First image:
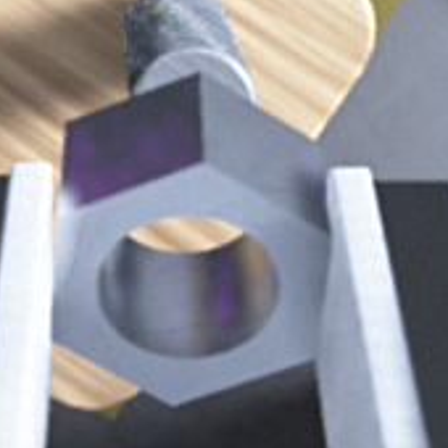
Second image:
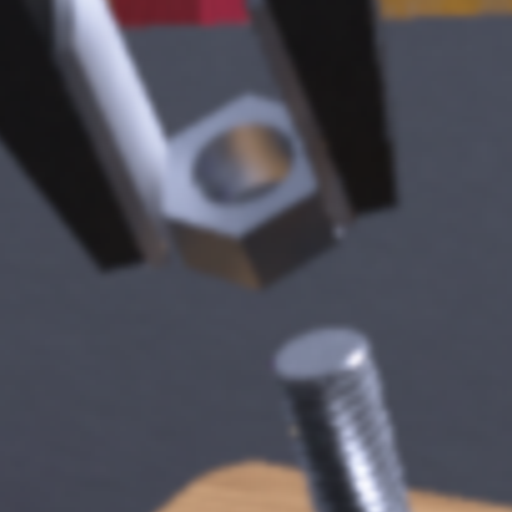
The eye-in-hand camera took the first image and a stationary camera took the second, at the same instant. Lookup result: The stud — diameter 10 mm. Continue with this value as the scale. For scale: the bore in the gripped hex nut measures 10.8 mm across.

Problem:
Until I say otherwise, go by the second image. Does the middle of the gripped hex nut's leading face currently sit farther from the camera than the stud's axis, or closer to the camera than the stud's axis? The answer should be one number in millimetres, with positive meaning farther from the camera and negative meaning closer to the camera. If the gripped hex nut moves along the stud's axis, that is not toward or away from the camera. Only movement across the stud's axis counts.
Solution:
0.4
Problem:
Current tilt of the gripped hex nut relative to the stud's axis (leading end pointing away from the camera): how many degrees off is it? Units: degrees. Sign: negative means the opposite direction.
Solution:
20
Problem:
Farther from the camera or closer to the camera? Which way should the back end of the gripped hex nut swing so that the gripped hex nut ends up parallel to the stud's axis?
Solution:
Farther
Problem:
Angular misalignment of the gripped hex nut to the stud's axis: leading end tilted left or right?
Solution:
Right
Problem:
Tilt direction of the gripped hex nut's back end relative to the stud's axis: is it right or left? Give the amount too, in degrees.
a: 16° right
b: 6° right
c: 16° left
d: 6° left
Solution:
d
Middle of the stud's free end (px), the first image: (194, 111)
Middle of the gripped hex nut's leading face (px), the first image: (184, 186)
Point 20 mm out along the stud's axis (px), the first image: (218, 219)
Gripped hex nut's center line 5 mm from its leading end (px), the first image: (186, 244)
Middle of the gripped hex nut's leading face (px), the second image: (266, 221)
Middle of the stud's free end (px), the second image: (319, 352)
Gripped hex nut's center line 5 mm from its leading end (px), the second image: (252, 188)
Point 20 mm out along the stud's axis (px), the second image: (271, 175)
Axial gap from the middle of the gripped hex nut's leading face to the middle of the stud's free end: 15.1 mm
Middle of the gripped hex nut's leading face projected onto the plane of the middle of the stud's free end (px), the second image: (302, 355)
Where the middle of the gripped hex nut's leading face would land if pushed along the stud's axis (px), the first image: (171, 110)
